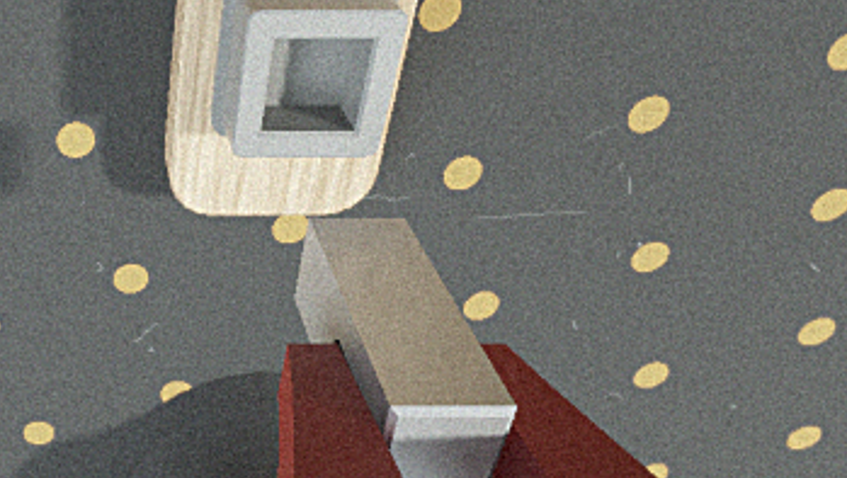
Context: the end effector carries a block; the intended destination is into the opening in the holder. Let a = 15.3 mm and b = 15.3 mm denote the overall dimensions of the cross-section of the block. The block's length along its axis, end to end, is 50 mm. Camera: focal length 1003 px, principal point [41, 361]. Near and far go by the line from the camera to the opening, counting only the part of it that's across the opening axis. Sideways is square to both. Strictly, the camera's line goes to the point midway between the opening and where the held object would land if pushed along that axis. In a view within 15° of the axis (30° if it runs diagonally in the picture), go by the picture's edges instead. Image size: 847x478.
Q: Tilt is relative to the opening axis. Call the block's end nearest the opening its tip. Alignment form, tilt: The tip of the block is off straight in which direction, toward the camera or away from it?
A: The tip is off straight by 2° away from the camera.
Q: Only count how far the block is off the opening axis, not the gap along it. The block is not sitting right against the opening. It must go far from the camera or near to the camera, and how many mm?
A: Near to the camera, by 16.2 mm.
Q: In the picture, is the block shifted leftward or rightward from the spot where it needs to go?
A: It's shifted leftward.
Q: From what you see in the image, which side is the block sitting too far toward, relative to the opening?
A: The left
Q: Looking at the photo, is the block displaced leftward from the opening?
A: Yes
